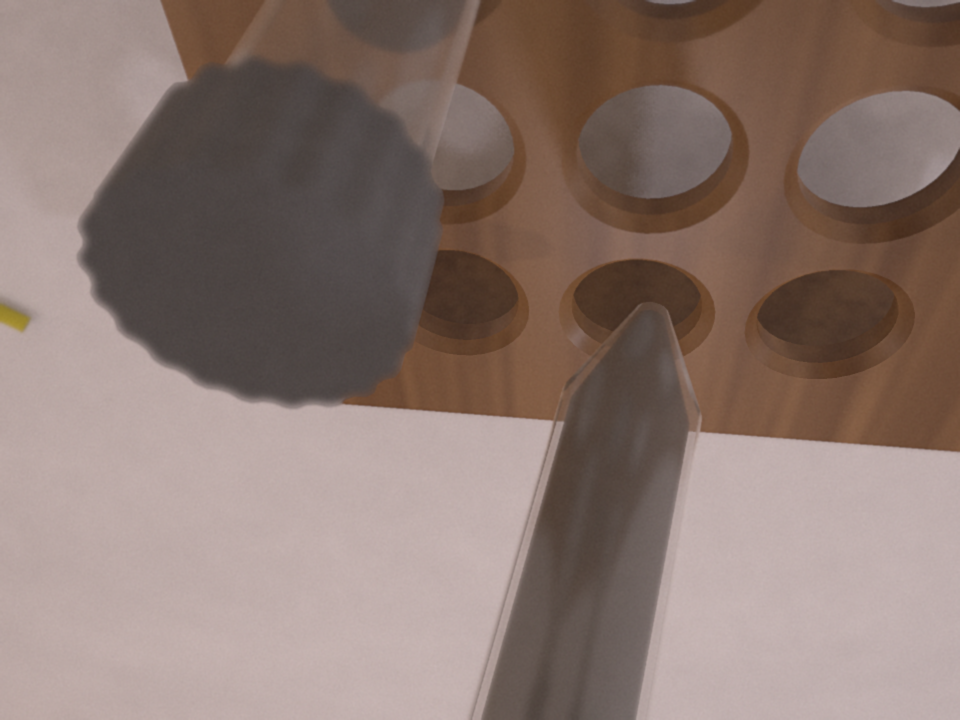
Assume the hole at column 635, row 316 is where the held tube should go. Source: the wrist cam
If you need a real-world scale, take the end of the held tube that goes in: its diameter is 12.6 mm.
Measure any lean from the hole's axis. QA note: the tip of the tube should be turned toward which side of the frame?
Left
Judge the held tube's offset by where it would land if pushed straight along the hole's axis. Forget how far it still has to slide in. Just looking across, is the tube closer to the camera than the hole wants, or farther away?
closer
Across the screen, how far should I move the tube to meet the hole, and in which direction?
1.7 mm to the left
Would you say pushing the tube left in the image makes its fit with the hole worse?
No
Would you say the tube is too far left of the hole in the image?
No
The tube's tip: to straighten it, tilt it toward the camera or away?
Away, by 6°.
